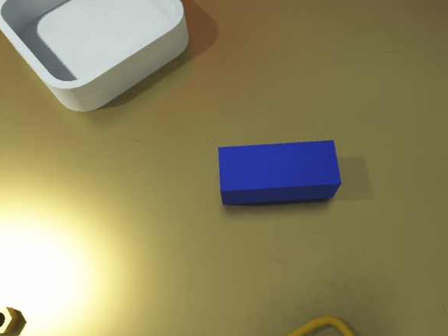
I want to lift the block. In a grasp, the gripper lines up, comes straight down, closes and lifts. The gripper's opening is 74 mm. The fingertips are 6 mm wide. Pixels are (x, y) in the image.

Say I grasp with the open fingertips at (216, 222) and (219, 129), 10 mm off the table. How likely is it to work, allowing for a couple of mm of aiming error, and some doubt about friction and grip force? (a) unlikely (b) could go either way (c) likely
b
